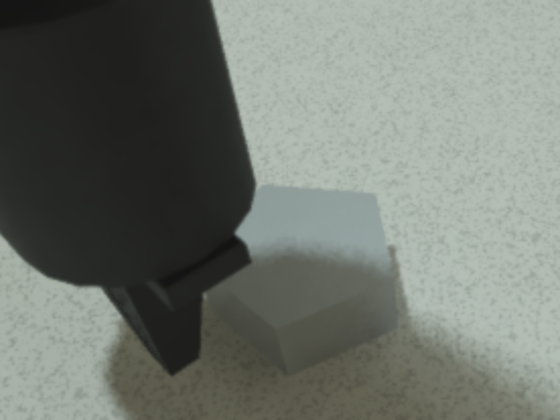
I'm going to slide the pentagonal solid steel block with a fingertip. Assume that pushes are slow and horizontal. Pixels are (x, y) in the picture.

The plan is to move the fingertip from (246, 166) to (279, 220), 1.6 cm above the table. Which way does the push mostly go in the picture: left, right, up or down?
down

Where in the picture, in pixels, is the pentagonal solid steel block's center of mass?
(306, 272)

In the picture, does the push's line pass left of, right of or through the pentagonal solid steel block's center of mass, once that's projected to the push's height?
Through it

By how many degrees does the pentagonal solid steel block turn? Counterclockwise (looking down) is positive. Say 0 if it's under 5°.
0
